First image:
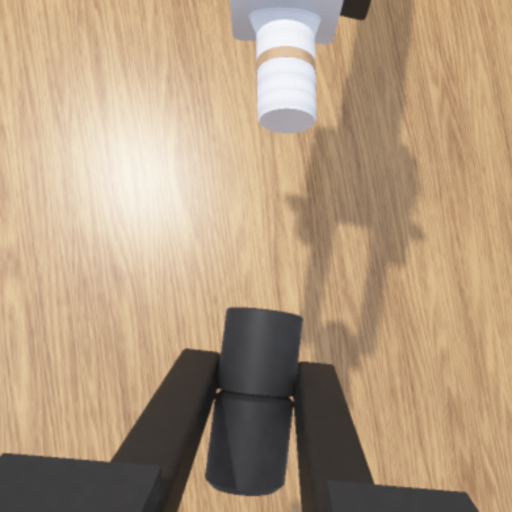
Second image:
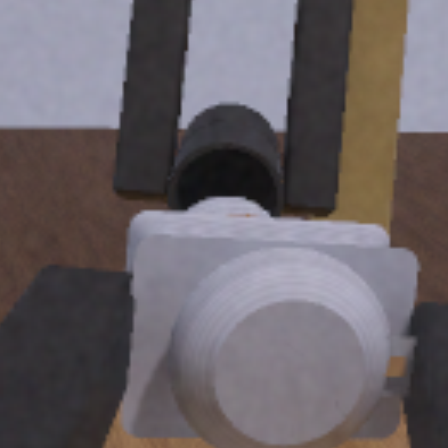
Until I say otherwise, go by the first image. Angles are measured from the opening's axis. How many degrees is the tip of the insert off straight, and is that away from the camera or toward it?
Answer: 3.4°, away from the camera
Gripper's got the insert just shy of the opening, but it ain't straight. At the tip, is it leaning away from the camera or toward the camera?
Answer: Away
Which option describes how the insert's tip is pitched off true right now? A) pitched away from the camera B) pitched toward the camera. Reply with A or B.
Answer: A
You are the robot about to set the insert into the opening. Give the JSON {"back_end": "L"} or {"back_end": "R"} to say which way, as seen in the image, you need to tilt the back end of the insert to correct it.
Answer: {"back_end": "R"}
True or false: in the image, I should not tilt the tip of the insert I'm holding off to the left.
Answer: False
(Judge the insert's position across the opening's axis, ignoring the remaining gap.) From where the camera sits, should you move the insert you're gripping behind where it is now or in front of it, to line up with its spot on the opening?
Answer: Behind
